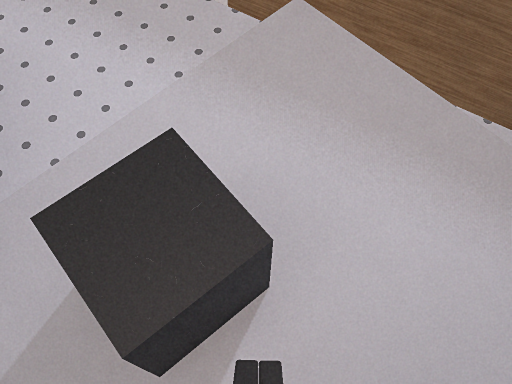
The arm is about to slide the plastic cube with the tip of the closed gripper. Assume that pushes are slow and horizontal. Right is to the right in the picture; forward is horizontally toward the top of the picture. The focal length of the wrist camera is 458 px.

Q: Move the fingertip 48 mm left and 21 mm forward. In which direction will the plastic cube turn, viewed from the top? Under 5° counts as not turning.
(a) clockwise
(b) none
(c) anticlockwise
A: a
